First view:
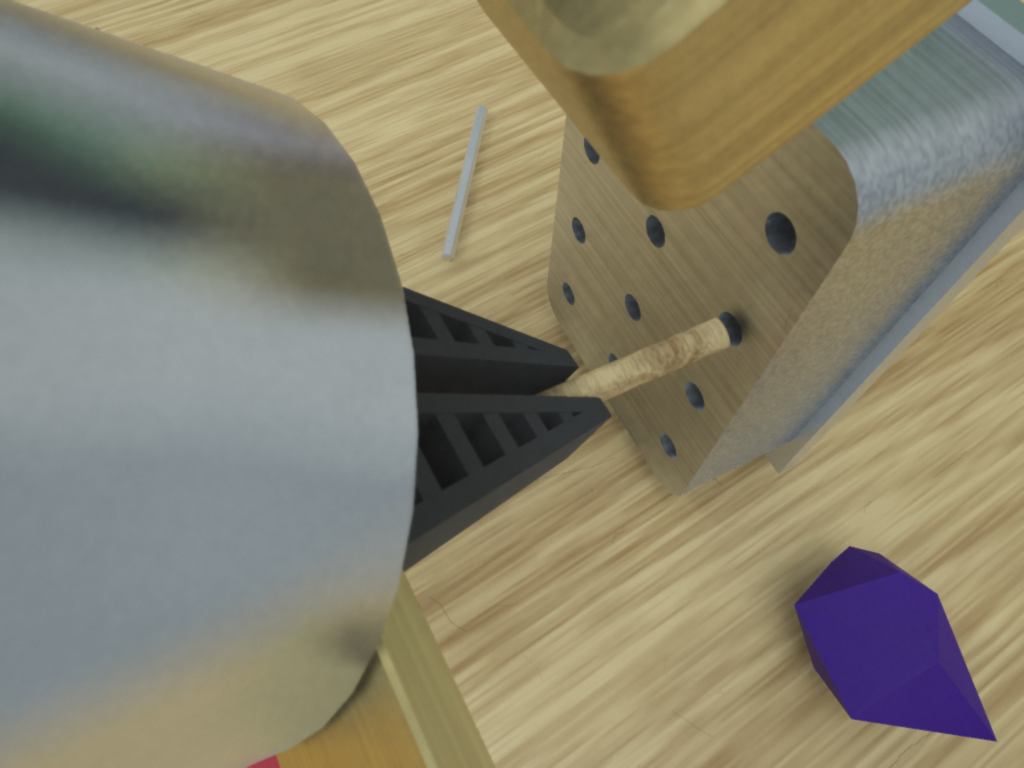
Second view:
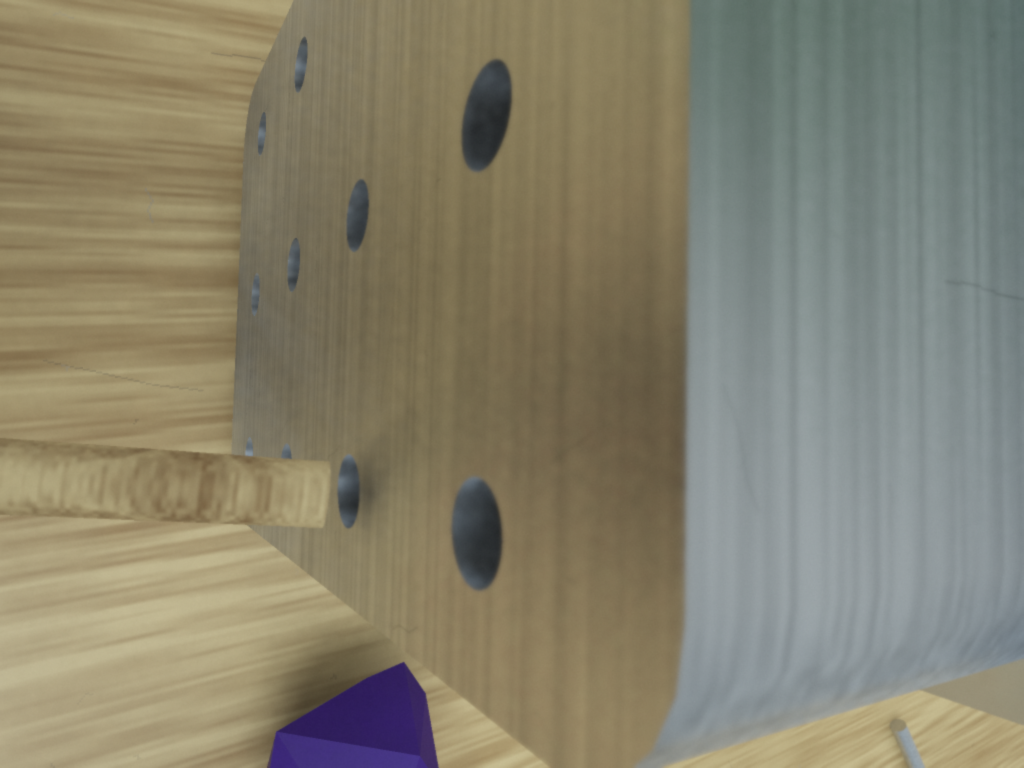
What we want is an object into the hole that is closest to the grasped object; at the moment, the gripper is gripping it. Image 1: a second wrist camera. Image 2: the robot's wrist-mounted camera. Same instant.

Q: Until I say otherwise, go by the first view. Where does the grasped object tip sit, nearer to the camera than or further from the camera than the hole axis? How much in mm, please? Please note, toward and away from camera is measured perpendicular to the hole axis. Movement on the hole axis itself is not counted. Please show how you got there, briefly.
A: The first view: tip at (721, 332), hole at (730, 329)
The second view: tip at (325, 494), hole at (348, 491)
Let g be the gap along the axis, d the offset away from the first view's camera, and s the offset downward in the first view
s ≈ 0.0 mm
In the first view it looks 1.6 mm out along the axis: 0.85 g + 0.52 d = 1.6
In the second view it looks 0.2 mm across the axis (down is positive): -0.49 d + 0.87 s = 0.2
Solving: g = 2.1 mm, d = -0.4 mm
Answer: 0.4 mm nearer
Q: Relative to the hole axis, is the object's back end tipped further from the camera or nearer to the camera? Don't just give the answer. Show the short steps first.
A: If it were straight, the object would be seen about 59° from end-on
It's seen about 70° from end-on
Its back end leans 70 - 59 = 11° further from the camera, so its tip points nearer to the camera
Answer: further
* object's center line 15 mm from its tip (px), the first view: (643, 366)
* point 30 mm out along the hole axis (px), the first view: (580, 393)
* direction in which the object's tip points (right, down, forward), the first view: [0.92, -0.39, 0.06]
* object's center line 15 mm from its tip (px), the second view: (130, 483)
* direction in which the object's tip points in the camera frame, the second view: [0.93, 0.11, 0.34]
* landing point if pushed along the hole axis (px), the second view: (349, 493)
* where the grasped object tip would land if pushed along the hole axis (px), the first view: (731, 328)
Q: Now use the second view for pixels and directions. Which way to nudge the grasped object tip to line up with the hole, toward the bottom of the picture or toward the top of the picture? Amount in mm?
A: 0.2 mm up
